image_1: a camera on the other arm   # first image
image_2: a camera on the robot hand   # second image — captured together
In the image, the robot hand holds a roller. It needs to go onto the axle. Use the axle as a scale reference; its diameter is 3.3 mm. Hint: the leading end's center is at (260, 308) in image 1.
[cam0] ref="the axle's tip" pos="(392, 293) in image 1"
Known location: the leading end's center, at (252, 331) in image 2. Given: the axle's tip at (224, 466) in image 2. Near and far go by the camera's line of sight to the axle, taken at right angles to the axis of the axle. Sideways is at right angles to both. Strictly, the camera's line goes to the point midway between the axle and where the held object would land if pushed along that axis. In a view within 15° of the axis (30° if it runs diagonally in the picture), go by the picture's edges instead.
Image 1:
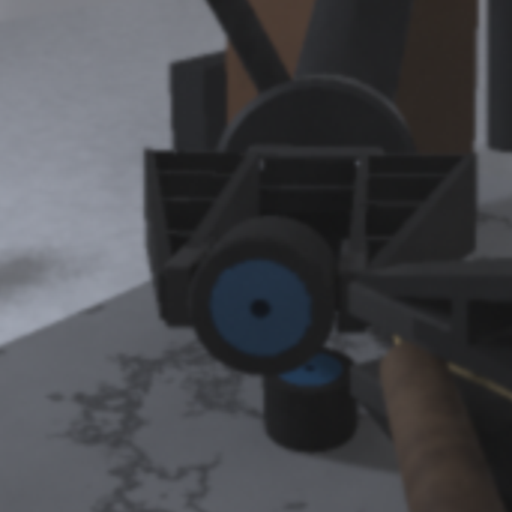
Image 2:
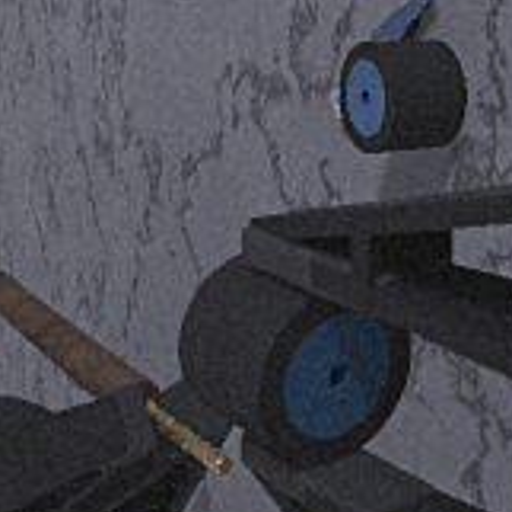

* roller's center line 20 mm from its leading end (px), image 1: (272, 282)
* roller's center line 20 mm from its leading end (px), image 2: (332, 372)
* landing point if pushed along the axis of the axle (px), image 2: (241, 325)
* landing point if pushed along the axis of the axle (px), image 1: (259, 315)
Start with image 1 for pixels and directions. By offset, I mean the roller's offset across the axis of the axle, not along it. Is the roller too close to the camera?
No.
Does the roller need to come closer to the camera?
Yes.
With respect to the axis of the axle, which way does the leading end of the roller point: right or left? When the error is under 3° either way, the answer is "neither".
left
